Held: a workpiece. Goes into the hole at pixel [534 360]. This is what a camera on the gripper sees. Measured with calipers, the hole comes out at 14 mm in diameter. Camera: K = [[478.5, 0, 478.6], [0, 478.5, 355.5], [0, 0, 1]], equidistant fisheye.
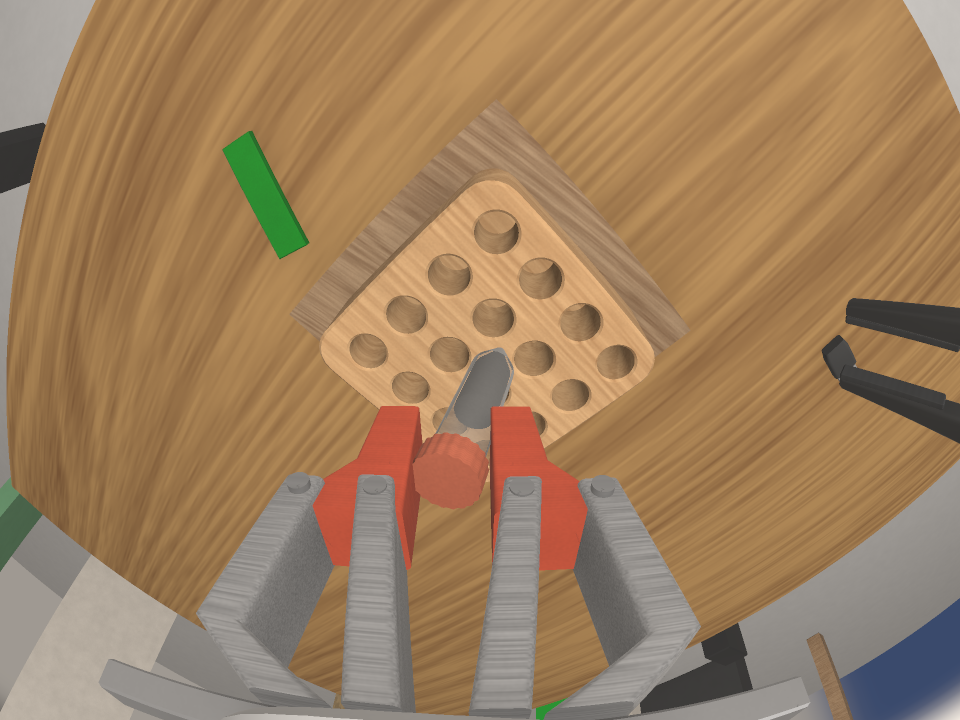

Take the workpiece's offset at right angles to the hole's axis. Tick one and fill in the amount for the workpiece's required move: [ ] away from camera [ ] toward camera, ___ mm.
Away from camera, 12.2 mm
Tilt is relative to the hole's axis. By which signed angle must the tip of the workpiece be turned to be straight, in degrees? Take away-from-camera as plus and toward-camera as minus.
-2°
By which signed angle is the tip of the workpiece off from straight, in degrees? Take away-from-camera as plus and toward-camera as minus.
+2°
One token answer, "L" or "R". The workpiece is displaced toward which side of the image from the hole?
L
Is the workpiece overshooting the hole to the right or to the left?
left
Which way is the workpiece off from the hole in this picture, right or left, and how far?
Left, 11.2 mm
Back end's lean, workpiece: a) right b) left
b
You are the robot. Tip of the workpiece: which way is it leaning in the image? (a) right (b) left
a
